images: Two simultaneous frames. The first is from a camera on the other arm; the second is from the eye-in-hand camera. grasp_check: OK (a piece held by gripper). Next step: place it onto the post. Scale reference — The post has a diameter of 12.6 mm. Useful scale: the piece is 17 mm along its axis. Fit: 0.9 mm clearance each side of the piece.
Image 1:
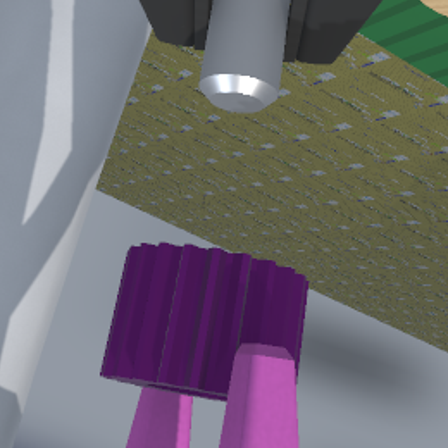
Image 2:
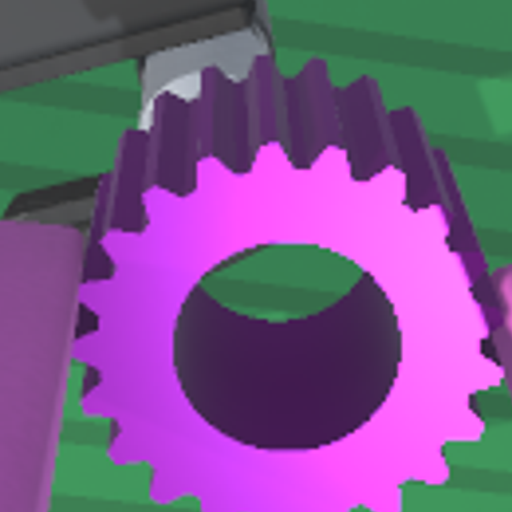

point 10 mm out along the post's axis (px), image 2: [208, 187]
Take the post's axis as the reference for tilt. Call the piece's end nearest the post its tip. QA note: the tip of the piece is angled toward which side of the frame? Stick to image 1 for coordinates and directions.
Right
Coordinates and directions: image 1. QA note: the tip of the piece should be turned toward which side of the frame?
Left
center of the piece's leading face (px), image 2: [277, 230]
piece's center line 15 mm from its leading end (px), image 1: [199, 374]
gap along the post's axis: 0.0243 m
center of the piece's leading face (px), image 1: [217, 267]
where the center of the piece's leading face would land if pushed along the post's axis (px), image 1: [239, 115]
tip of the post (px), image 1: [236, 102]
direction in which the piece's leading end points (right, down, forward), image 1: [0.16, -0.88, 0.44]
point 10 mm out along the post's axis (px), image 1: [227, 164]
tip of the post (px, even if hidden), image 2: [207, 146]
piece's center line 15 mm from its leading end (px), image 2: [285, 329]
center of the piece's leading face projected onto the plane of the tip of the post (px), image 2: [263, 122]
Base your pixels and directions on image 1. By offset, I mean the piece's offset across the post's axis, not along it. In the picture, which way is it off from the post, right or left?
right
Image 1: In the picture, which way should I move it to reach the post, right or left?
left
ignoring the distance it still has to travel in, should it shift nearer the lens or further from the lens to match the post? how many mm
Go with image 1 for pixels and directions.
nearer the lens, 5.4 mm
